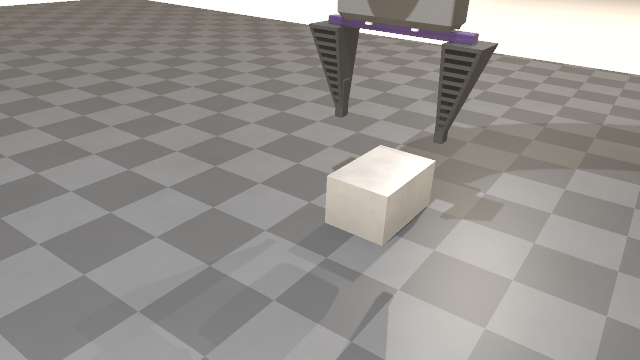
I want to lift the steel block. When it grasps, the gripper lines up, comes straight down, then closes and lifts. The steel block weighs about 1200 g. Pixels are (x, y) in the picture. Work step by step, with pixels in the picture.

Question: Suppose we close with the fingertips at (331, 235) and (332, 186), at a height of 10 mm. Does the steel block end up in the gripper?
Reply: Way in: clear.
The fingers overlap it by 30 mm from their tips.
They meet a corner or a slope.
That's too steep for friction to hold.
Answer: No
